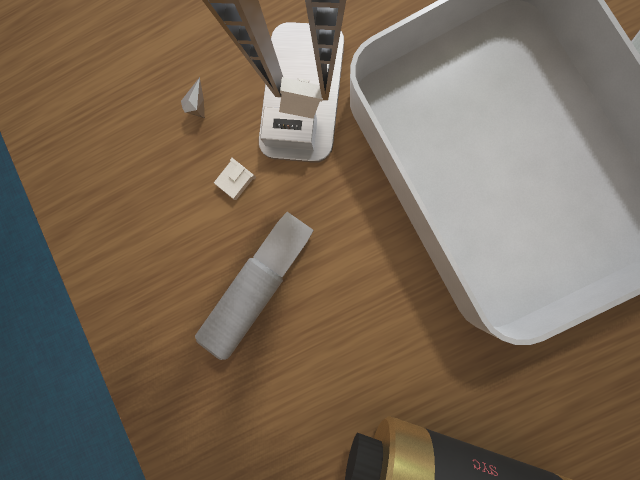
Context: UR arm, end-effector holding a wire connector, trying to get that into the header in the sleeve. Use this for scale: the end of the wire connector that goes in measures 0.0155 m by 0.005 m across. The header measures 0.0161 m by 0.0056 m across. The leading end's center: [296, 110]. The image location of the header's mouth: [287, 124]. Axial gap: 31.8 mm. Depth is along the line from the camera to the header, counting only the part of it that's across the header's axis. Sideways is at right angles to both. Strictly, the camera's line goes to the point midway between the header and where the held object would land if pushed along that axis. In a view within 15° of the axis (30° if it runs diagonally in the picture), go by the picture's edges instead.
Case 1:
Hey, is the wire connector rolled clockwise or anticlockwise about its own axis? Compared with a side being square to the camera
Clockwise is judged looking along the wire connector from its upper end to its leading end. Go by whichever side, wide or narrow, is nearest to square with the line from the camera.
Anticlockwise
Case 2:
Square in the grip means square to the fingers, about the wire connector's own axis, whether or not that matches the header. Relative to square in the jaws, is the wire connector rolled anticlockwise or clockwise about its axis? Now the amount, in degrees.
0°
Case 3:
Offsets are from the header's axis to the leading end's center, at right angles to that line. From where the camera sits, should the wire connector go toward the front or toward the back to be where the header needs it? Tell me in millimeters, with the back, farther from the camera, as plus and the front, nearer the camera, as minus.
+10.7 mm
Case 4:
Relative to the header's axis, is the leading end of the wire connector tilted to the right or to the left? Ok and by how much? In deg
15° left
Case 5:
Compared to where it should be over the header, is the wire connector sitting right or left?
right
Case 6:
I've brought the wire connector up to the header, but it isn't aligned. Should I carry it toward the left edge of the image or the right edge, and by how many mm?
The left edge, 6.8 mm
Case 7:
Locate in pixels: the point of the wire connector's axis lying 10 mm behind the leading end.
[299, 99]
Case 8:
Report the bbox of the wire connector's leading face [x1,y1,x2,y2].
[278, 101, 314, 119]
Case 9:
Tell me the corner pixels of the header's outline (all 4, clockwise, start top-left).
[273, 118], [302, 120], [301, 130], [272, 128]
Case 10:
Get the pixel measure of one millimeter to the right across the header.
1.8
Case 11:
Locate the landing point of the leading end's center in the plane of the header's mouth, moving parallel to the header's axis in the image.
[305, 137]
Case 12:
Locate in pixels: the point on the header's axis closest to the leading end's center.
[274, 95]
